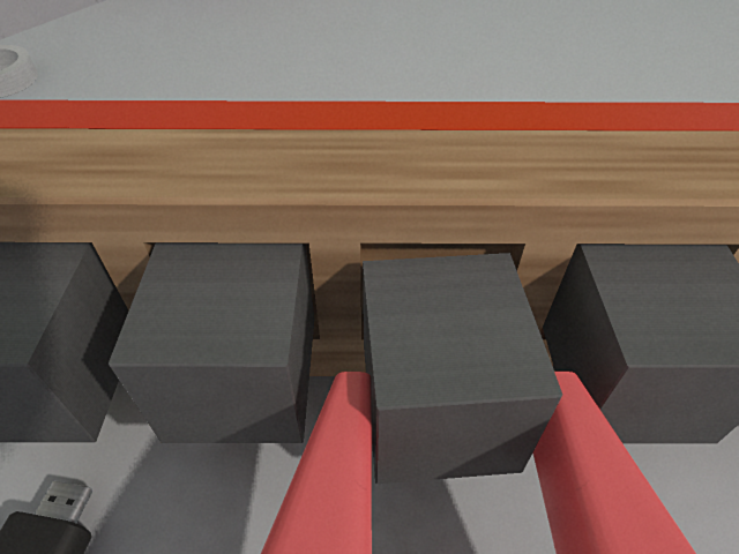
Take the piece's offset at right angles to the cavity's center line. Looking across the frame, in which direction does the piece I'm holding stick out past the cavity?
To the left.
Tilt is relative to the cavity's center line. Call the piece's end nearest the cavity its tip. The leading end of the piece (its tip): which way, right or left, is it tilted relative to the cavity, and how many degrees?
Left, 4.5°
